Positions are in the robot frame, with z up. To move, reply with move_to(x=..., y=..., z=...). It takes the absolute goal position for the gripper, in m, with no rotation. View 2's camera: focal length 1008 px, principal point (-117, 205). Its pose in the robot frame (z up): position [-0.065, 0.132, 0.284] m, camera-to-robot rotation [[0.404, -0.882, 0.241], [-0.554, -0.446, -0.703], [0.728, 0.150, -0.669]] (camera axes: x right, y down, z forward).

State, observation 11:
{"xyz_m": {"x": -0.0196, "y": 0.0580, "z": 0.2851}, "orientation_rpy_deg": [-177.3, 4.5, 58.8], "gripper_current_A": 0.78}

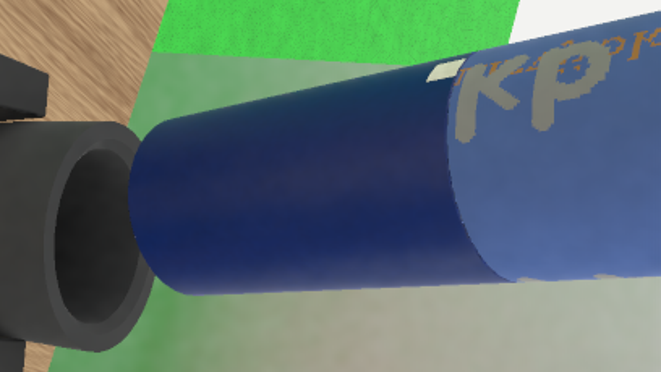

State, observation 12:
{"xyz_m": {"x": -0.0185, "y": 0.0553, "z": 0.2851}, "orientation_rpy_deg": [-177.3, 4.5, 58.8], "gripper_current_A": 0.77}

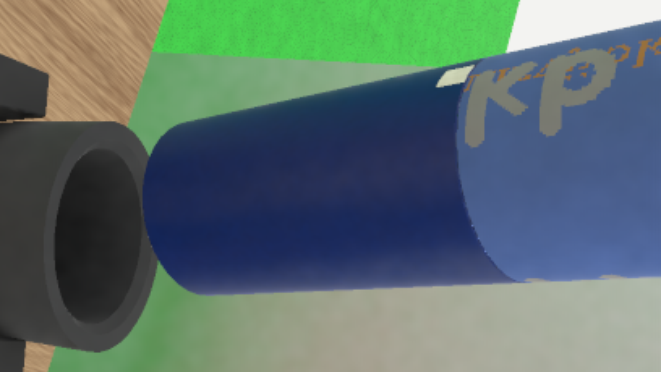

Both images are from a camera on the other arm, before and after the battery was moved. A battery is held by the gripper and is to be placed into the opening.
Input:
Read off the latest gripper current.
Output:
0.77 A

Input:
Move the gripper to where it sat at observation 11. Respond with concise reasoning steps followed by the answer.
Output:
Now at {"x": -0.0185, "y": 0.0553, "z": 0.2851}
Move by {"x": -0.0011, "y": 0.0027, "z": 0.0000}
x: -0.0185 - 0.0011 = -0.0196
y: 0.0553 + 0.0027 = 0.0580
z: 0.2851 + 0.0000 = 0.2851
Answer: move_to(x=-0.0196, y=0.0580, z=0.2851)

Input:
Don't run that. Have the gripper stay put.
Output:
move_to(x=-0.0185, y=0.0553, z=0.2851)
